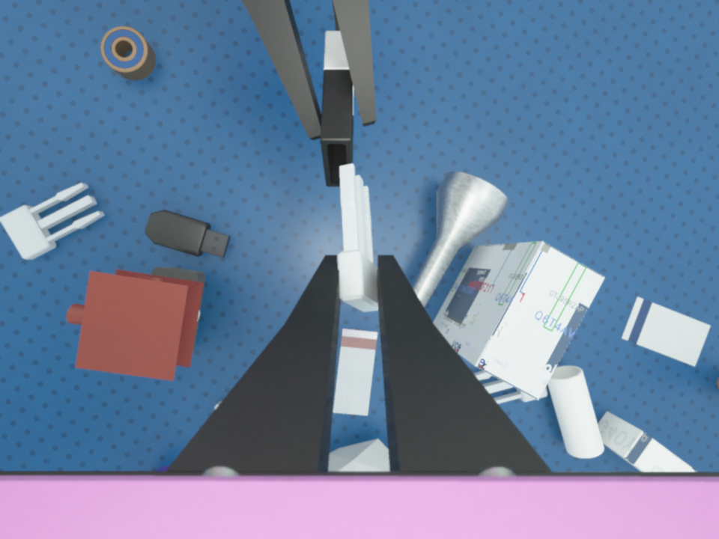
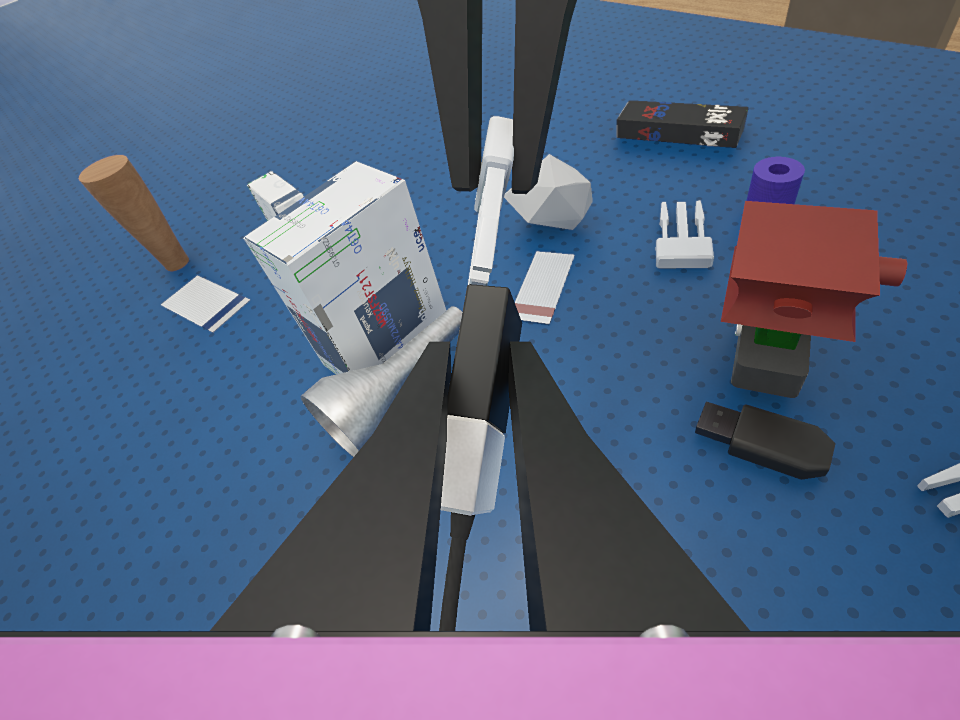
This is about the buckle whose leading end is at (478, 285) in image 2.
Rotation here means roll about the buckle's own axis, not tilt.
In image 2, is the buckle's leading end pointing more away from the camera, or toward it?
toward
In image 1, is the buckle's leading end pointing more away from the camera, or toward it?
away
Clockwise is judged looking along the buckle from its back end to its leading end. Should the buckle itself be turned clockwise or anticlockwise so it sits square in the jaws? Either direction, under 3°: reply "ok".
clockwise
